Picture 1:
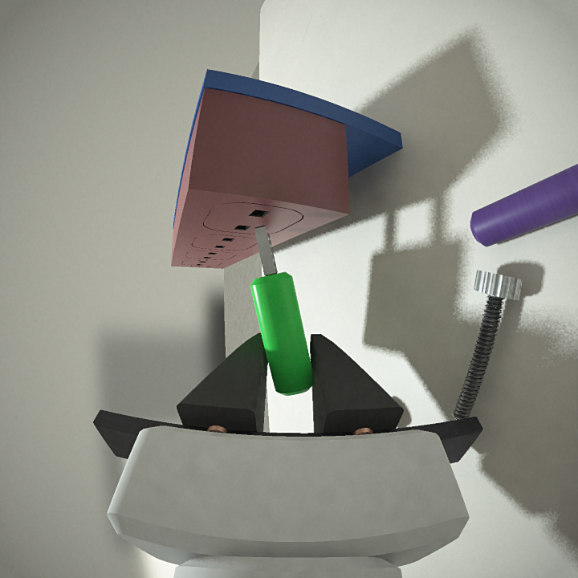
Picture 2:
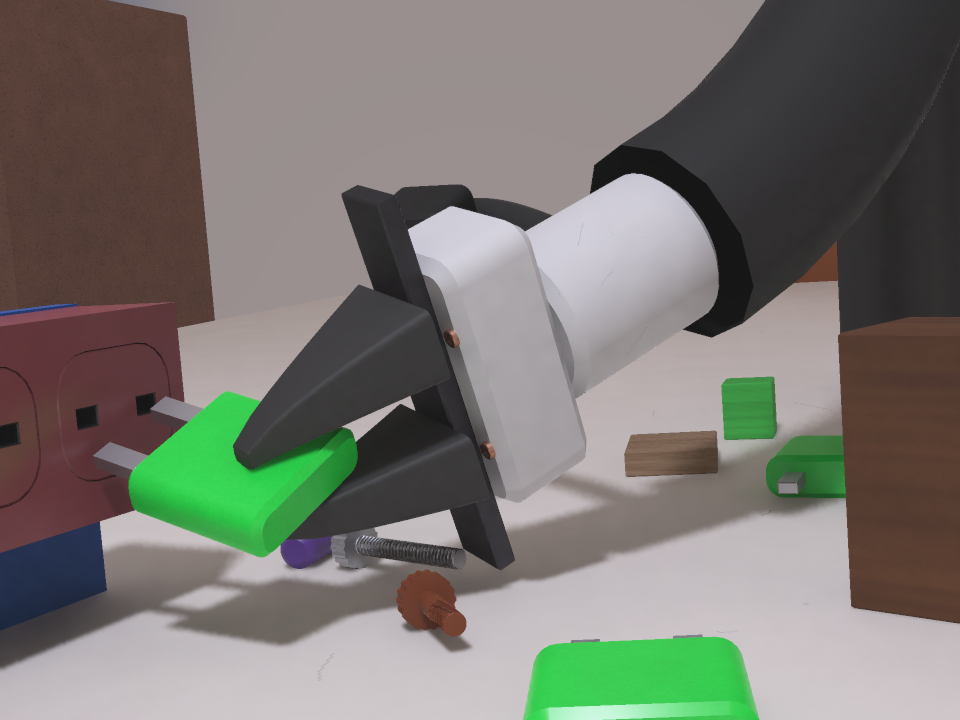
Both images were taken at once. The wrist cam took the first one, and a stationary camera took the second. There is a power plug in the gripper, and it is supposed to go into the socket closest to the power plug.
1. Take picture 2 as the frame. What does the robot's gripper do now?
Tilt the power plug's back end 14.5° toward the top of the picture and 2.7° to the near side, pivoting on its tip. Turn it 24.5° clockwise, as seen from its back end. Move the power plug 5.3 mm toward the top of the picture and 1.0 mm to the near side. Then push it straight in.
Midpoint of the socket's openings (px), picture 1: (249, 221)
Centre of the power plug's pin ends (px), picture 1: (262, 231)
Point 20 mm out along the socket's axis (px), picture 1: (247, 273)
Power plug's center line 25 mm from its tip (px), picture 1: (276, 294)
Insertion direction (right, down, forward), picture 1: [0.02, -1.00, 0.02]
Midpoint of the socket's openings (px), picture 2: (117, 410)
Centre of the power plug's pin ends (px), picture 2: (130, 430)
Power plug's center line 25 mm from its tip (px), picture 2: (204, 456)
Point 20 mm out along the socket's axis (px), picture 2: (176, 410)
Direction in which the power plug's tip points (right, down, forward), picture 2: [-0.86, -0.24, 0.44]
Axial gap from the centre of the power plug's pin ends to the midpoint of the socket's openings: 3.6 mm
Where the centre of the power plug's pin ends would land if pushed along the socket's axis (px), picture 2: (120, 430)
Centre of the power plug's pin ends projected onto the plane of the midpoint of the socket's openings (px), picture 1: (263, 222)
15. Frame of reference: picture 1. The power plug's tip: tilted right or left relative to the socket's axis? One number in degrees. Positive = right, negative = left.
-14.0
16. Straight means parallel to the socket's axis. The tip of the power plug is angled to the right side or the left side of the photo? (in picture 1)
It is angled to the left side.
